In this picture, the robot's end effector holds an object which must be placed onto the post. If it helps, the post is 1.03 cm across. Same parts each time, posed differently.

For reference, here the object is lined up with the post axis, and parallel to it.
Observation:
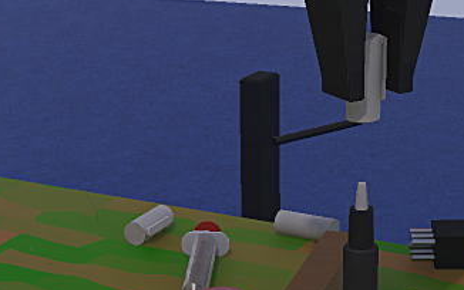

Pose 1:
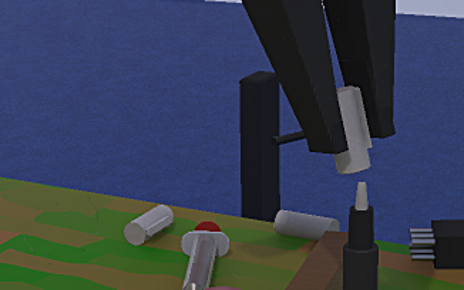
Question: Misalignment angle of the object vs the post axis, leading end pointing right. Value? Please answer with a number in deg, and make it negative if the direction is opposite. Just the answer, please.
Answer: +12
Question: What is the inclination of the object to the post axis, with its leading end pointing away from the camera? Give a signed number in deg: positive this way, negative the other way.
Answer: -5
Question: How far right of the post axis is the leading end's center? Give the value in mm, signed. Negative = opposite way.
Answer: -3.0
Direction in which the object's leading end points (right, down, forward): [0.25, 0.94, 0.22]
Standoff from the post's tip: 4.0 mm

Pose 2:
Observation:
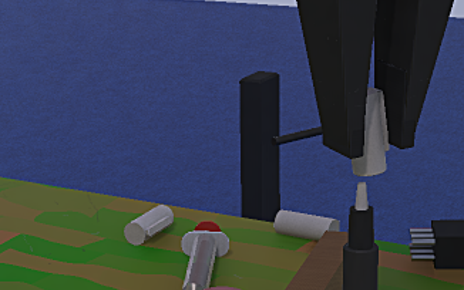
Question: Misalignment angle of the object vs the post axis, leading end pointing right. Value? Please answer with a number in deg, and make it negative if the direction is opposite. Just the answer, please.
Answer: +7
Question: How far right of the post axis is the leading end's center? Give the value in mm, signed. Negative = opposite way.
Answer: +3.0
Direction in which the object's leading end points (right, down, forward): [0.19, 0.92, 0.33]
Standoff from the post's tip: 3.8 mm

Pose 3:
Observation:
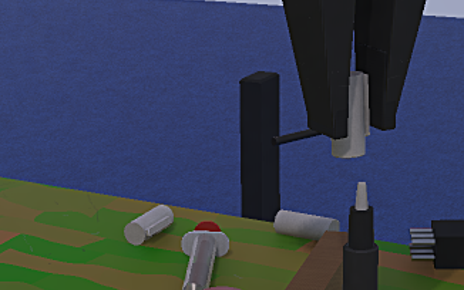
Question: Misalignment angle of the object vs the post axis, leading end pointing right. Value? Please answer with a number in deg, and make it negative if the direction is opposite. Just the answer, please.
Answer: +3
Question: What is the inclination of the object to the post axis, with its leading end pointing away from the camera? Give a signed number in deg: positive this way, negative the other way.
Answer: -4
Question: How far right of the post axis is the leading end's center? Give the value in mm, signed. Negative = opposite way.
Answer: -5.3
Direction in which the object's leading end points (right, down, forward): [0.10, 0.95, 0.28]
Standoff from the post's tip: 9.3 mm

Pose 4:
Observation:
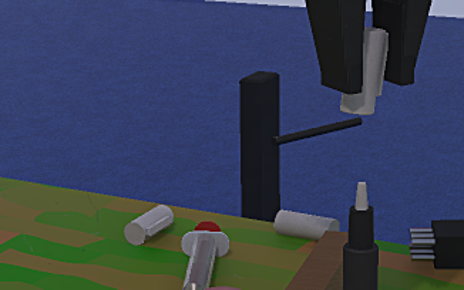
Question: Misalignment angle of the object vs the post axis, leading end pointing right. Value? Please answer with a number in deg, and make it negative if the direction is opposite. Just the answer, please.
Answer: -7
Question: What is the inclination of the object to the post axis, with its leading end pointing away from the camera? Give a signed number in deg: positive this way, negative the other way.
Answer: -5
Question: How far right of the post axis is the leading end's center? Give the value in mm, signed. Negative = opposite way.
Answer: -2.4
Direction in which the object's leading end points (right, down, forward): [-0.07, 0.95, 0.29]
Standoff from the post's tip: 27.3 mm

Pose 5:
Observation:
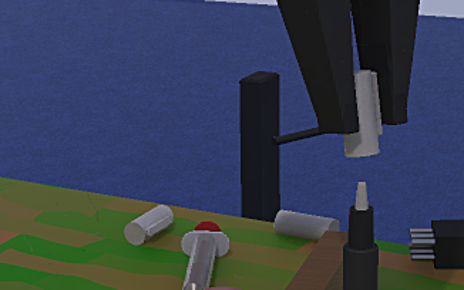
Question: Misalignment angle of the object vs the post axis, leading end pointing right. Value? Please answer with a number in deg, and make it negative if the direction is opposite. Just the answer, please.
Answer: +7
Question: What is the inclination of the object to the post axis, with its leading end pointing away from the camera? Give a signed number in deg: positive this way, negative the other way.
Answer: -9
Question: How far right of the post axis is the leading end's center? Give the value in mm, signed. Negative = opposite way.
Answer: 0.0
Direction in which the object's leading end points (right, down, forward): [0.14, 0.97, 0.18]
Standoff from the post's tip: 11.5 mm

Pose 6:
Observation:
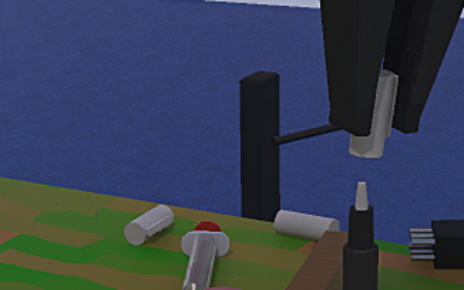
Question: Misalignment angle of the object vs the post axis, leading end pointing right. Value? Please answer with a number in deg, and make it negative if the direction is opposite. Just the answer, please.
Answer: -7
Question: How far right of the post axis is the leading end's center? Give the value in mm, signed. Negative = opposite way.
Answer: +1.2
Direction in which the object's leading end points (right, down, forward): [-0.05, 0.93, 0.37]
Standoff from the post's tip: 12.5 mm

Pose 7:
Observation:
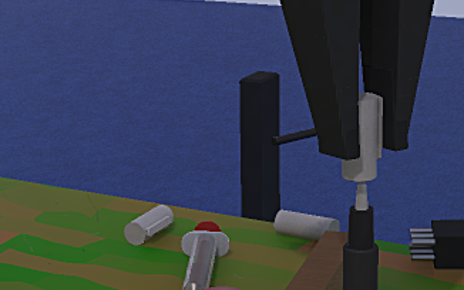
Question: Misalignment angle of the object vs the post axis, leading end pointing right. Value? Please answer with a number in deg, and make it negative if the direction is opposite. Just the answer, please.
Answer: 0
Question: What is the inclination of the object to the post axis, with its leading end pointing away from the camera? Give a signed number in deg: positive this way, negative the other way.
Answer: 0
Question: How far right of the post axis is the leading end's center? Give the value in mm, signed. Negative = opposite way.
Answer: -1.0
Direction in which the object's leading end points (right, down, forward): [0.06, 0.93, 0.35]
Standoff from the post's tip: 3.0 mm
